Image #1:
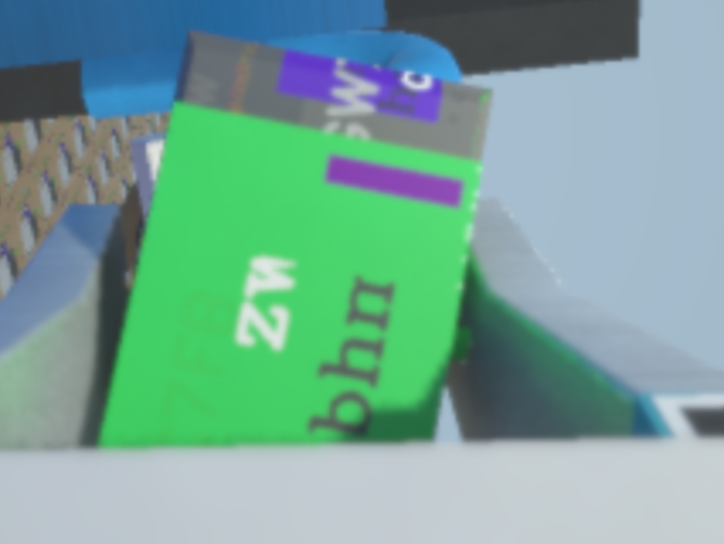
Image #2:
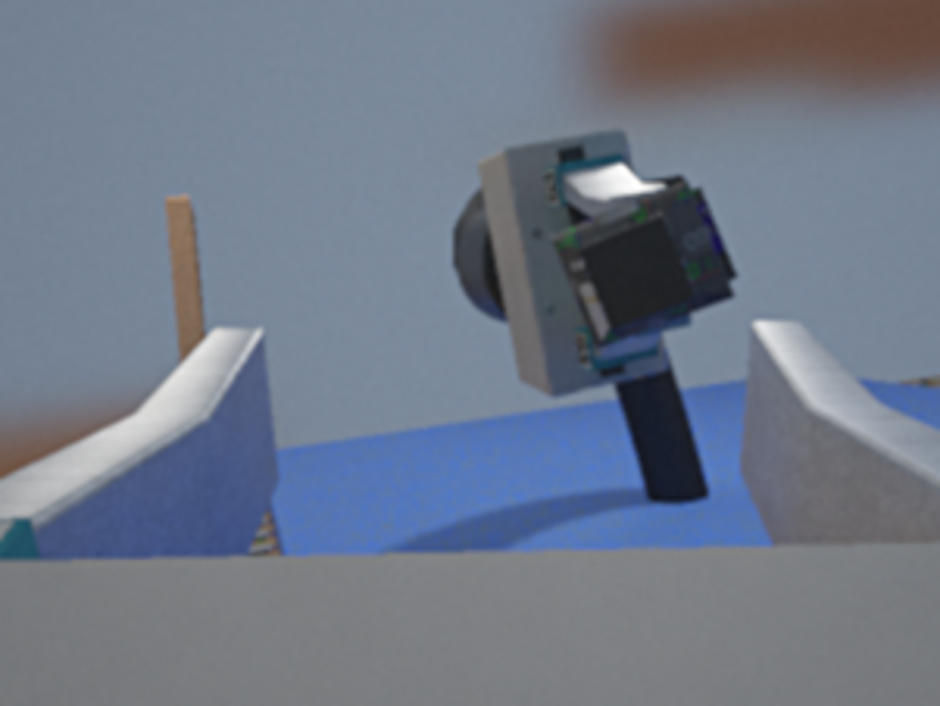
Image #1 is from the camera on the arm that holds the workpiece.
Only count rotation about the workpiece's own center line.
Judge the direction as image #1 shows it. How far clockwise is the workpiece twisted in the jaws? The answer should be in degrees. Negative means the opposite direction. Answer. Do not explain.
12

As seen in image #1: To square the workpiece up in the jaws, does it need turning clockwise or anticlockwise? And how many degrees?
12° anticlockwise
